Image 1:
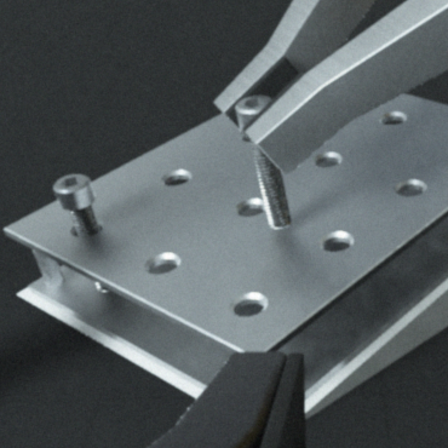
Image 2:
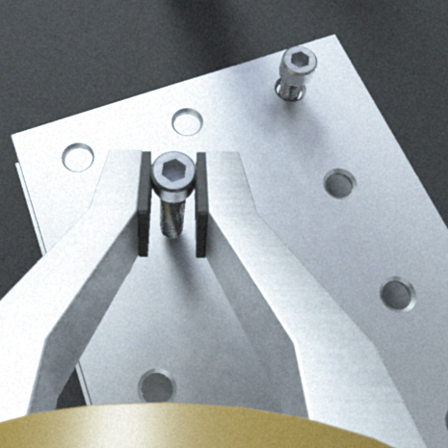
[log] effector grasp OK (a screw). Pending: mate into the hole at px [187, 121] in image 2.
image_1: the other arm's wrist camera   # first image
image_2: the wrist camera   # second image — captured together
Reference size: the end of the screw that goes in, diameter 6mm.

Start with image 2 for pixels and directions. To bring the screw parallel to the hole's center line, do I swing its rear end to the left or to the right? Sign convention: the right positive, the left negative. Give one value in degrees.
-0.5
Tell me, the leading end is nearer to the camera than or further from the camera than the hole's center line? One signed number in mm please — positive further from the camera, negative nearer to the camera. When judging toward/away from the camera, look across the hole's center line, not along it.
-31
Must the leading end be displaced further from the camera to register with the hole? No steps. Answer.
Yes
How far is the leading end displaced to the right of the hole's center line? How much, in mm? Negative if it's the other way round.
-3
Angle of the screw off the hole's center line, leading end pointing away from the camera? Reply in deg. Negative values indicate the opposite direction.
-0.9
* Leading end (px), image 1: (280, 223)
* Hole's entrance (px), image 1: (162, 263)
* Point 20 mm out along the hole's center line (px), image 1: (141, 194)
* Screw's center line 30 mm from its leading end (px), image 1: (257, 116)
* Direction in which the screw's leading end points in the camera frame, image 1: [0.08, 0.77, 0.63]
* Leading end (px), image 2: (171, 227)
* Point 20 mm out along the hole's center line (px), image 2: (189, 81)
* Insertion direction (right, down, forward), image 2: [-0.01, 0.41, 0.91]
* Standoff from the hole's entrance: 2 mm
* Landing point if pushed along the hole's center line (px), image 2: (171, 230)
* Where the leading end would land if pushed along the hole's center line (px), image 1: (281, 229)
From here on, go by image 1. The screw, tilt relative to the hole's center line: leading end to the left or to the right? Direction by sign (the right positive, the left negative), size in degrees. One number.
1.0
